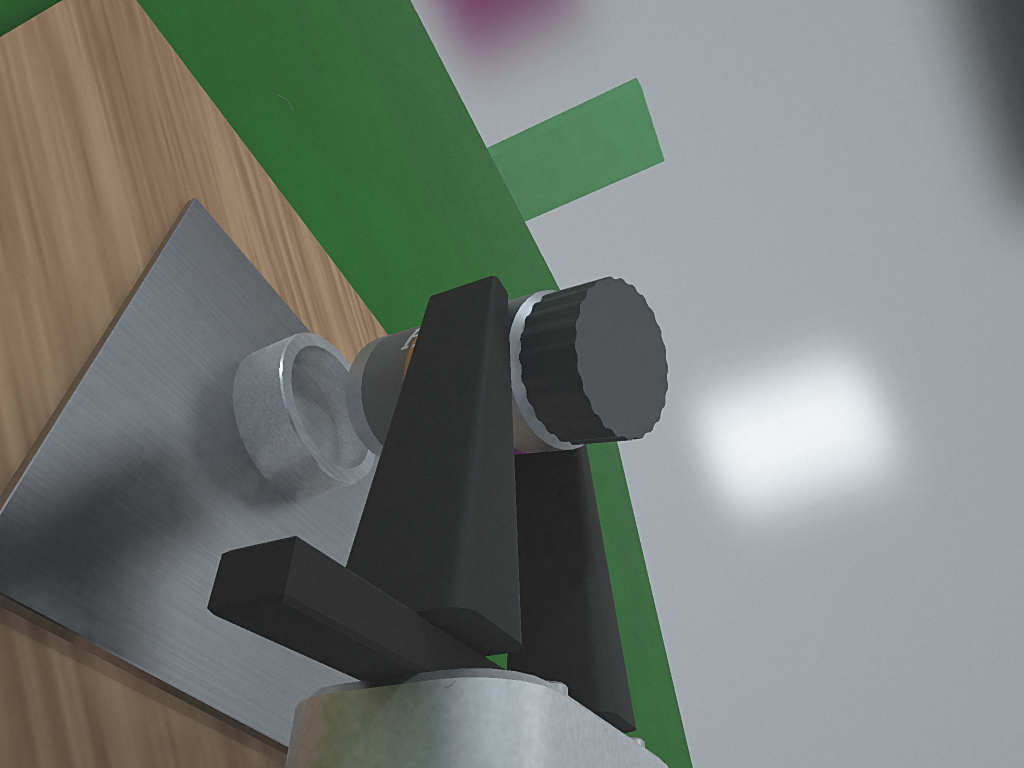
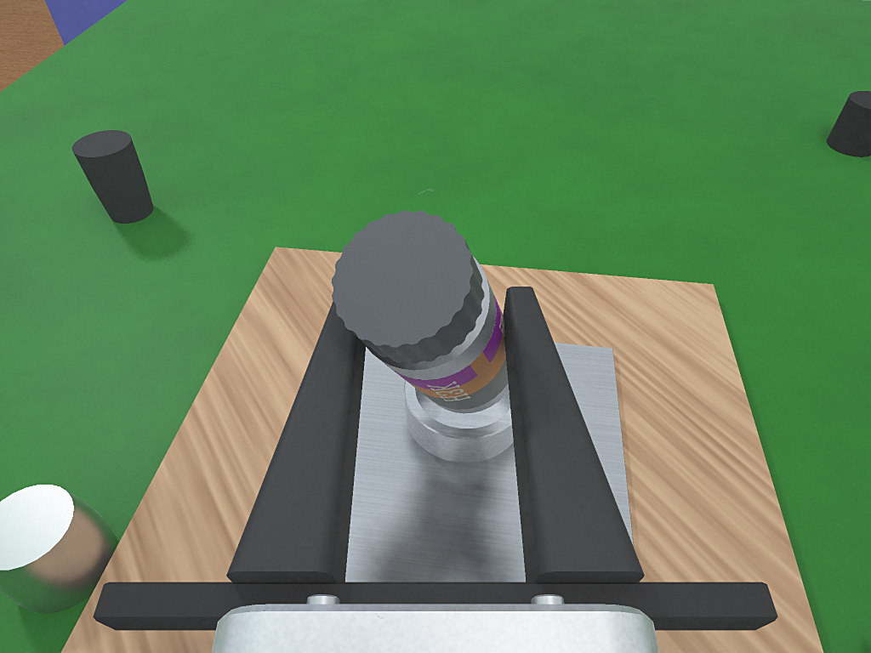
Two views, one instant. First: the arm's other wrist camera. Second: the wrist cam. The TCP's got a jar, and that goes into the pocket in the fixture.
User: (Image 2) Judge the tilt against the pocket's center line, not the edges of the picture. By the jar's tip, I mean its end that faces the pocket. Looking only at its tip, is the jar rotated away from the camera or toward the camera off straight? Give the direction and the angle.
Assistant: Away from the camera, 26°

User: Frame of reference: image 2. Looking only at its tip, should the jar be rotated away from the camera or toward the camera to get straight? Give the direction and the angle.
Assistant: Toward the camera, 26°

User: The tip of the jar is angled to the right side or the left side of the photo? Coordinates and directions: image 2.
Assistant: It is angled to the right side.

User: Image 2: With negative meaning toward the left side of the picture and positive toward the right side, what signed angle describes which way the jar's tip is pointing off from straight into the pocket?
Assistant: +13°

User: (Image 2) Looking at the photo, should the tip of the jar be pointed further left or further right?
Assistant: It should be pointed further left.

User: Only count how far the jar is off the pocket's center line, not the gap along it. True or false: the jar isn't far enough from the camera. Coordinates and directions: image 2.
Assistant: True

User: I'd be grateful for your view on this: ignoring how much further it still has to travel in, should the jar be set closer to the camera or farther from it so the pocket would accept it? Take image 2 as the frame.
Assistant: farther

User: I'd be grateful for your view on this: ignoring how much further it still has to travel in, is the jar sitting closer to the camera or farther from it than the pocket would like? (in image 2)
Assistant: closer
